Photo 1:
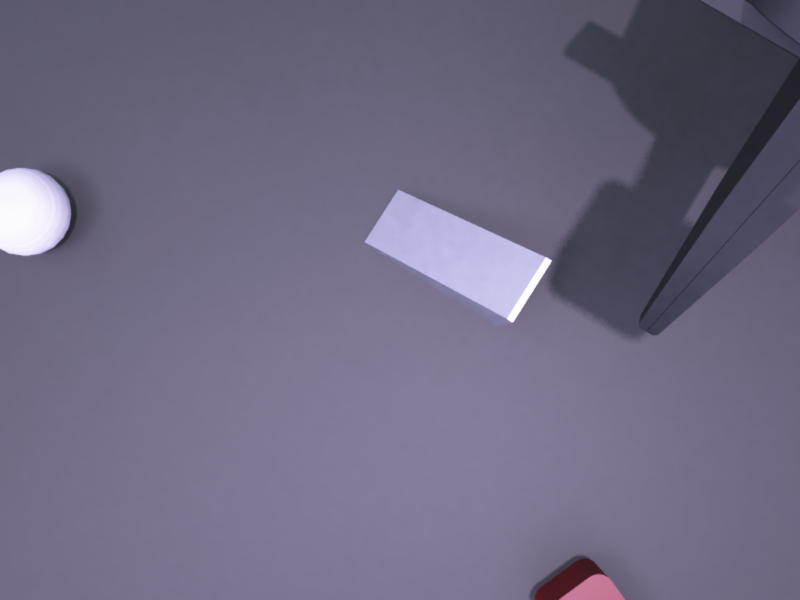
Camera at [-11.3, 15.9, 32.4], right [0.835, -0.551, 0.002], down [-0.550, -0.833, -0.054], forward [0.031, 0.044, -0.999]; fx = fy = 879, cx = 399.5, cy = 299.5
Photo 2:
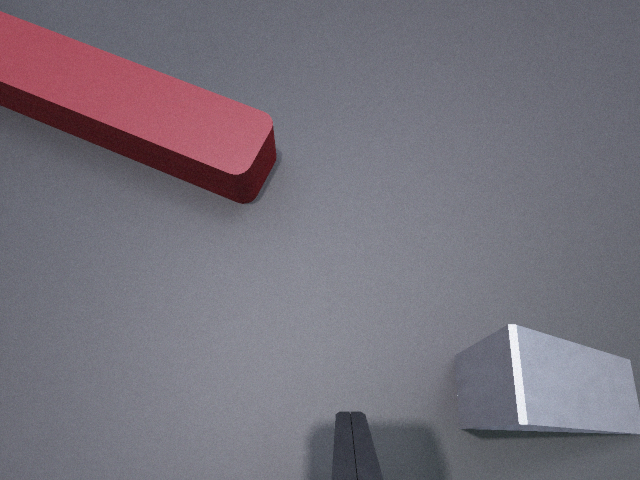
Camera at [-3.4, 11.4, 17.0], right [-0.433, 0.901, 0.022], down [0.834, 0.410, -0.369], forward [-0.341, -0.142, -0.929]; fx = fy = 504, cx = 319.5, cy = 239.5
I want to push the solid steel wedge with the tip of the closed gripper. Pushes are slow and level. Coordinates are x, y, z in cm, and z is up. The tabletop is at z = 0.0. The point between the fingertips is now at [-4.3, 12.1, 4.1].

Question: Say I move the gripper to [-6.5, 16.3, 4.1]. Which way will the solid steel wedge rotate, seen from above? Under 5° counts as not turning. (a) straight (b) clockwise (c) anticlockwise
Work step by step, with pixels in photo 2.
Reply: The push goes from [349, 416] to [543, 407].
In photo 2, it goes mostly right.
The center of mass is at [540, 388]. Projected to the push's height, it's at [582, 378].
The push's line passes below the center of mass.
Pushing right, below the center of mass, turns it counterclockwise.
Answer: c
